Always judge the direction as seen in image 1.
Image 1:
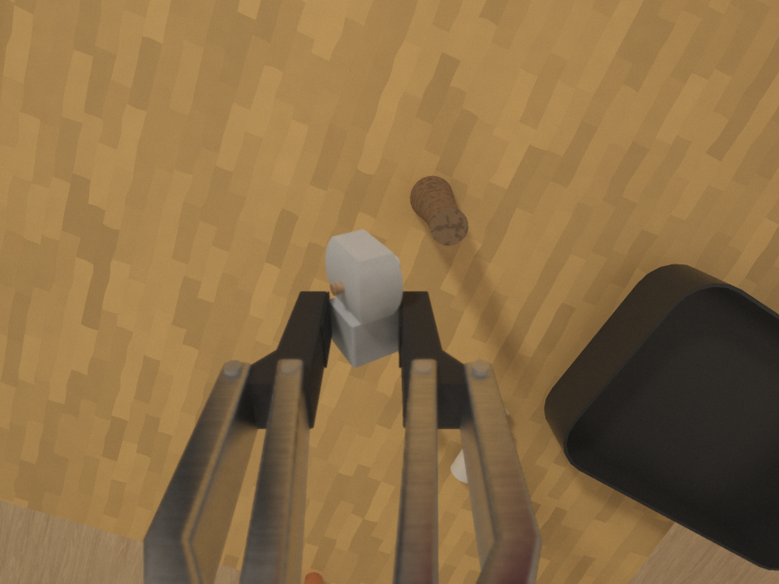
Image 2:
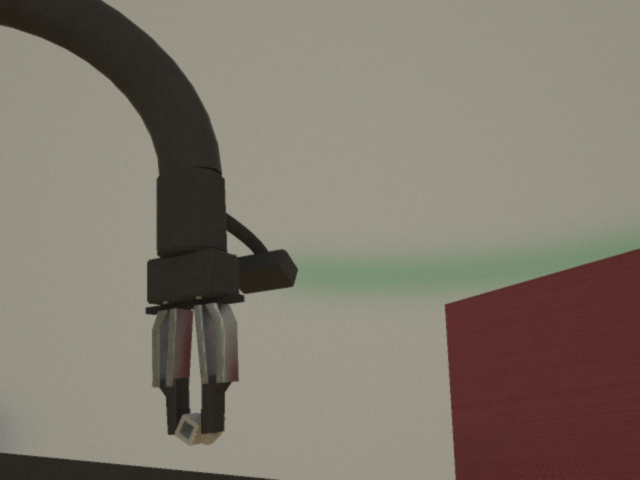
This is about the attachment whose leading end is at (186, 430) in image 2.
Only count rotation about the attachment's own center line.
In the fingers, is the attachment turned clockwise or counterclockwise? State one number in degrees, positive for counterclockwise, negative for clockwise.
+30
